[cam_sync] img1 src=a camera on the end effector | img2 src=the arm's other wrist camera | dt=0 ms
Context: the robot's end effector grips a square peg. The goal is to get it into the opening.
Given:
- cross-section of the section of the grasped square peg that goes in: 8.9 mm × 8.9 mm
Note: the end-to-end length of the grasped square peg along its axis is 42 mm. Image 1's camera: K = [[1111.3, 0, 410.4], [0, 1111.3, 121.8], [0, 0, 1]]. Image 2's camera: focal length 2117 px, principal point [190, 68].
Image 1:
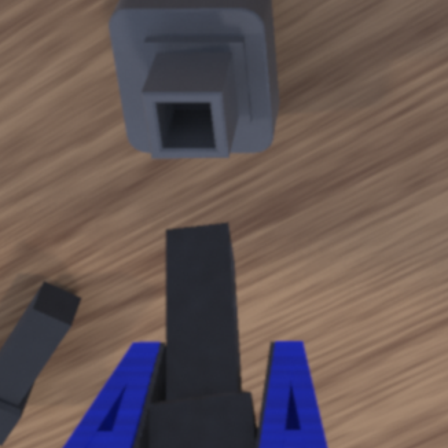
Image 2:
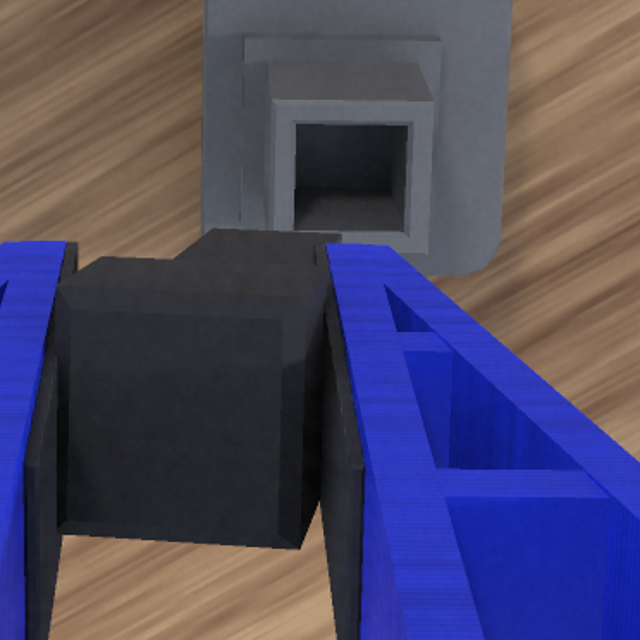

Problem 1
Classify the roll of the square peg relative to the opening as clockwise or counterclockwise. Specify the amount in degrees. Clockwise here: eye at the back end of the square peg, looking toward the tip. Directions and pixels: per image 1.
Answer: 0 degrees

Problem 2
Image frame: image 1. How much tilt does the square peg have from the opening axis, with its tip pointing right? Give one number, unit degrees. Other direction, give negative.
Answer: -12

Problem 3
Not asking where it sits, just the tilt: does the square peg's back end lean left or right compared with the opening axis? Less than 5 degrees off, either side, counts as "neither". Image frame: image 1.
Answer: right

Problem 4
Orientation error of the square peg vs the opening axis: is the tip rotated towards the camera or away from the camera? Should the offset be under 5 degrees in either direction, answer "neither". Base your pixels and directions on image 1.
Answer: towards
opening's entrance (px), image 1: [185, 127]
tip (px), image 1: [201, 245]
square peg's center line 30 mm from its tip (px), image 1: [206, 427]
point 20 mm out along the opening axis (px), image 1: [163, 198]
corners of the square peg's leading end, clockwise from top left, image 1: [165, 229], [228, 222], [234, 261], [174, 268]
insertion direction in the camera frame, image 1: [0.00, -0.54, 0.84]
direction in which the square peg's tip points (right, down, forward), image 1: [-0.16, -0.69, 0.71]
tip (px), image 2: [275, 295]
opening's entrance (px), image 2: [350, 179]
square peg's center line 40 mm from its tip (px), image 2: [180, 412]
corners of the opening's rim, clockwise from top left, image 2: [296, 125], [408, 126], [404, 233], [293, 232]
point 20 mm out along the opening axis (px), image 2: [369, 258]
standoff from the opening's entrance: 30.4 mm
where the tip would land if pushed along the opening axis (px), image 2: [262, 169]
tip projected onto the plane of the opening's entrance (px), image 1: [229, 131]
